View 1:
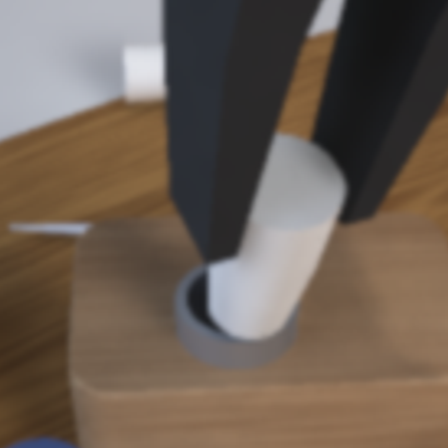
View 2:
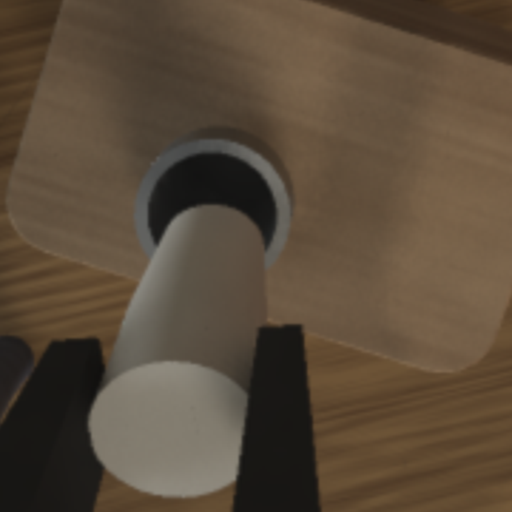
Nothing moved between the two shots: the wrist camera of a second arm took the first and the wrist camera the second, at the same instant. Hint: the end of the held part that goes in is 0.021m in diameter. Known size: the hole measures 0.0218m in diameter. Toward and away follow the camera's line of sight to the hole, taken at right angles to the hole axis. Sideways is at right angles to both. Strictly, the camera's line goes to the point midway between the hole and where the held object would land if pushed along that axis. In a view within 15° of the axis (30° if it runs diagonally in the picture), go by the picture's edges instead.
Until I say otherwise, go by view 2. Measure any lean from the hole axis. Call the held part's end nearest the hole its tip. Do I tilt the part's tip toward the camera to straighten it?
No.

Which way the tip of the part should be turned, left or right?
It should be turned to the right.

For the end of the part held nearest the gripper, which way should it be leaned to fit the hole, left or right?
left

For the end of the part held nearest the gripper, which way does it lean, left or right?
right

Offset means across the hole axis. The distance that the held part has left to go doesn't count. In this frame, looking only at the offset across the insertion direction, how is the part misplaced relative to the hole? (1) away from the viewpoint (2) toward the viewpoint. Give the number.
1

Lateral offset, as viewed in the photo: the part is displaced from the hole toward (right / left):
Right

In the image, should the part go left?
Yes
